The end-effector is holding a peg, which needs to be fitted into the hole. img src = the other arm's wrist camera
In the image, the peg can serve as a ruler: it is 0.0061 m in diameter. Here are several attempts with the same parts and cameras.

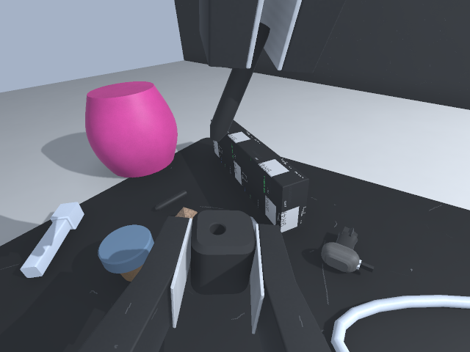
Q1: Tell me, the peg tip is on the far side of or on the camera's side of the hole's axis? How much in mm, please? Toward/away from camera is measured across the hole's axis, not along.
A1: Camera's side, 1 mm
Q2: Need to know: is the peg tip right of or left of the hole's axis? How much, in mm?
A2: Left, 3 mm
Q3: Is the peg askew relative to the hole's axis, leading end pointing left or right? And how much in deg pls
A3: Left, 18 degrees
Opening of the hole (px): (217, 228)
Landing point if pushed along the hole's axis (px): (209, 229)
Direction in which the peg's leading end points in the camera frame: [-0.40, 0.86, 0.31]

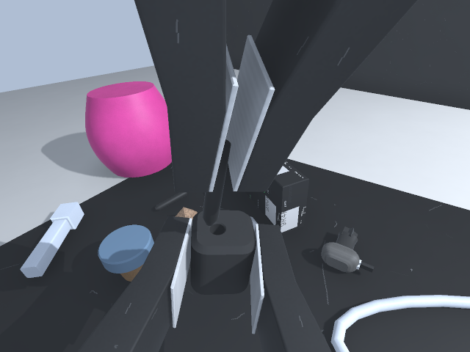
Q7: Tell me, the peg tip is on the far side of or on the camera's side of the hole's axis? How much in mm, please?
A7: Camera's side, 4 mm
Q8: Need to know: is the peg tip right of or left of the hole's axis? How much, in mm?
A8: Left, 3 mm
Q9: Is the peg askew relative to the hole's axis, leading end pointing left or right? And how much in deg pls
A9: Left, 3 degrees
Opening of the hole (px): (217, 228)
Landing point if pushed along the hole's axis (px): (208, 235)
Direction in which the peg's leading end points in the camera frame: [-0.16, 0.80, 0.58]

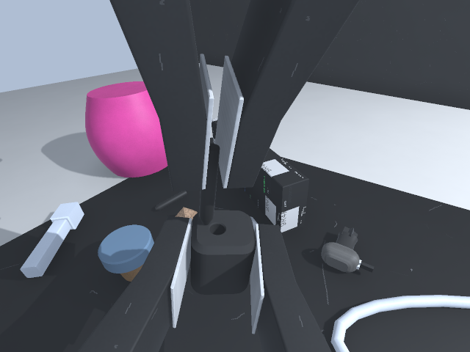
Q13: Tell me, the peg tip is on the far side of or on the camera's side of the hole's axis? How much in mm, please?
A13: Far side, 3 mm
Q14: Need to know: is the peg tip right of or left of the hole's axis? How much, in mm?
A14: Left, 5 mm
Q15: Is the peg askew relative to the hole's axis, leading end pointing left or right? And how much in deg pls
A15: Left, 1 degree
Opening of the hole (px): (217, 228)
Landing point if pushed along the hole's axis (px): (206, 223)
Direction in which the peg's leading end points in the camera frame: [-0.11, 0.86, 0.51]

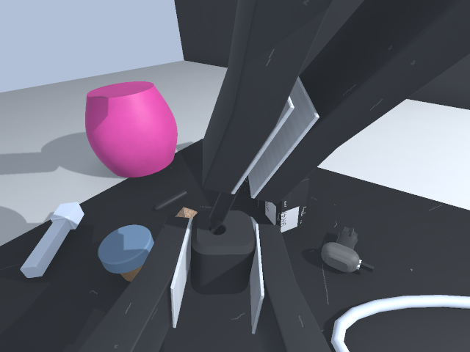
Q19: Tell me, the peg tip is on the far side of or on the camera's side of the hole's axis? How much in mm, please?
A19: Camera's side, 1 mm
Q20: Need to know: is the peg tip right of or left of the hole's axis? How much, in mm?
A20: Left, 2 mm
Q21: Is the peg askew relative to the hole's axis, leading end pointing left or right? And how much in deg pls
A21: Left, 16 degrees
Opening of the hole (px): (217, 228)
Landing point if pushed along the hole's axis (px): (213, 229)
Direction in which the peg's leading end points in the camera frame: [-0.37, 0.80, 0.47]

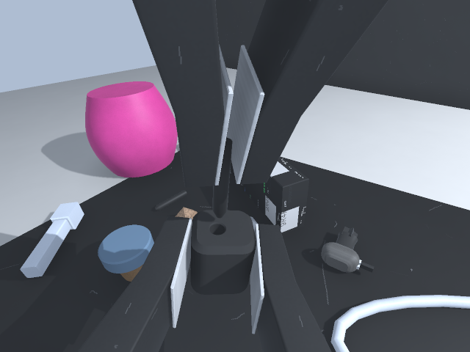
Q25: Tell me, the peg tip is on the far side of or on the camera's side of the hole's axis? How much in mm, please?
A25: Far side, 4 mm
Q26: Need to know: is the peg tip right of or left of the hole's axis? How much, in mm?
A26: 0 mm
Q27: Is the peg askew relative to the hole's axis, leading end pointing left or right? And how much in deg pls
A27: Right, 1 degree
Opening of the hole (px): (217, 228)
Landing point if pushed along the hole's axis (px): (219, 221)
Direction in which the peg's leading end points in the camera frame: [-0.07, 0.81, 0.58]

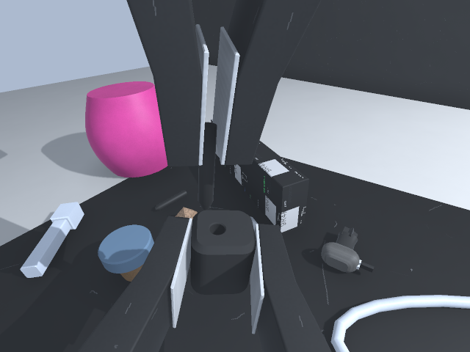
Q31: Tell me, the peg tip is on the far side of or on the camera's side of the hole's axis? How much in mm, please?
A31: Far side, 4 mm
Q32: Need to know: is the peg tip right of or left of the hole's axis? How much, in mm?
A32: Left, 5 mm
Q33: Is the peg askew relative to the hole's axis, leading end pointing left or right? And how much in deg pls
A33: Right, 1 degree
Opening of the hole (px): (217, 228)
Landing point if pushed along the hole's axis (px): (204, 220)
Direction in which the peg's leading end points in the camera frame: [-0.08, 0.87, 0.48]

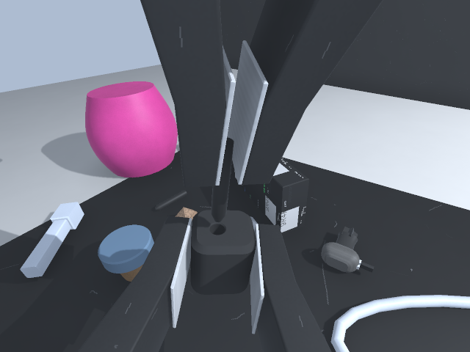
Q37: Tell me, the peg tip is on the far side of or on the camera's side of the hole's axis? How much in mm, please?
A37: 0 mm
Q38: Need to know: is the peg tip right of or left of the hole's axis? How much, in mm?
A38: 0 mm
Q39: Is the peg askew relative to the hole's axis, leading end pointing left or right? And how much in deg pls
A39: 0 degrees
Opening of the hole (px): (217, 228)
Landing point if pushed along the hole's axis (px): (217, 228)
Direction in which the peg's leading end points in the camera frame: [-0.10, 0.83, 0.54]

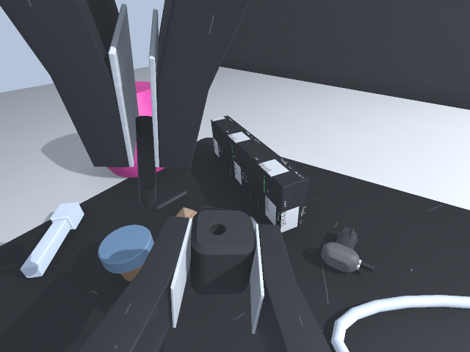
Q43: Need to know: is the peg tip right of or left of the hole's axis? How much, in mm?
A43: Left, 27 mm
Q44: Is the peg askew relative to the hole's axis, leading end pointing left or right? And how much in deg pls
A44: Left, 4 degrees
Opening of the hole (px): (217, 228)
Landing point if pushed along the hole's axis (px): (150, 225)
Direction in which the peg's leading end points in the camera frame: [-0.16, 0.84, 0.52]
